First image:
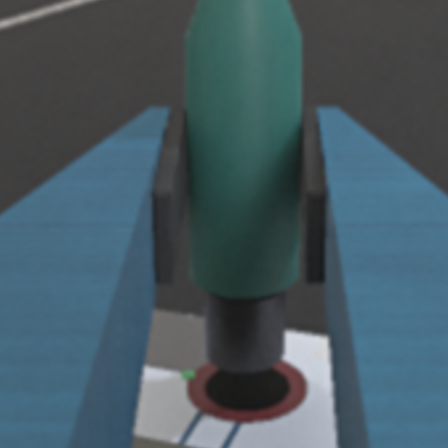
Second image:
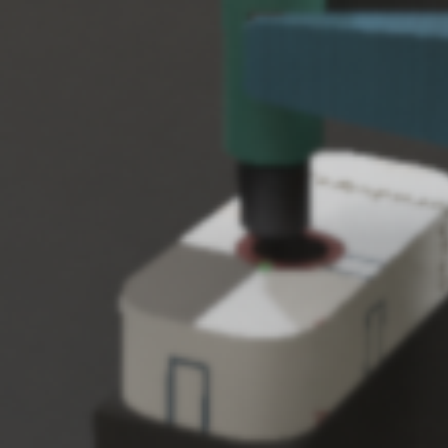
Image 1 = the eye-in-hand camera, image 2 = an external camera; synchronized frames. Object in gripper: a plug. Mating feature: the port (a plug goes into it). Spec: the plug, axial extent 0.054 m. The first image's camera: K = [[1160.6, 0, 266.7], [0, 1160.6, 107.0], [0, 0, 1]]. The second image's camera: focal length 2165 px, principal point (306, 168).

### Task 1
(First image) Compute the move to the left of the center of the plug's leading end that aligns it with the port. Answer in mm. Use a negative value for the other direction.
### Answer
-0.3
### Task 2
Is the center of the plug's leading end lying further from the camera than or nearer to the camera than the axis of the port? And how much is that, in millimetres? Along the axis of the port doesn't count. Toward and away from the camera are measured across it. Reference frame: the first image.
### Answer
2.3 mm further
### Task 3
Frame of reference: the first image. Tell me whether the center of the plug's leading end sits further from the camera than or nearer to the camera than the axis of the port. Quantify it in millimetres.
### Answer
2.3 mm further
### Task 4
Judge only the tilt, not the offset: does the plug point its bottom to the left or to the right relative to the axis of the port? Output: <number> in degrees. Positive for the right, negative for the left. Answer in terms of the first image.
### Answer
-0.1
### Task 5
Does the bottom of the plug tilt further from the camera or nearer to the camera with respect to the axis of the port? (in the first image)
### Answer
Nearer
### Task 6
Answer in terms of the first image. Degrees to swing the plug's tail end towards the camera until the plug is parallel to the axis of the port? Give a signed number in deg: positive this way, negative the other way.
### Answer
1.6
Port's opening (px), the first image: (247, 387)
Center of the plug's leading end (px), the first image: (244, 361)
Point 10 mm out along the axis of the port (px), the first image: (246, 324)
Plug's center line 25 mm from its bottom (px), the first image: (243, 198)
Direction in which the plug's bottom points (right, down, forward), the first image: [0.00, 0.95, 0.31]
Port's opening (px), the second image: (290, 248)
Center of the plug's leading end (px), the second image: (275, 232)
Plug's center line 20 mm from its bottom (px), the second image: (274, 109)
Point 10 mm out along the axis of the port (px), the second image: (292, 188)
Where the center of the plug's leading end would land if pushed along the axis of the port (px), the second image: (275, 248)
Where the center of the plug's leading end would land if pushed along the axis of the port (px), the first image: (244, 377)
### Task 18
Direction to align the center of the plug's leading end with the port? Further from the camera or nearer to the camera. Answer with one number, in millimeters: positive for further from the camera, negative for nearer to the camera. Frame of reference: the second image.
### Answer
0.1
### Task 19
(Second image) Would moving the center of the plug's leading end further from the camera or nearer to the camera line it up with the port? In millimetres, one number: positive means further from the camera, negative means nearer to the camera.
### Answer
0.1
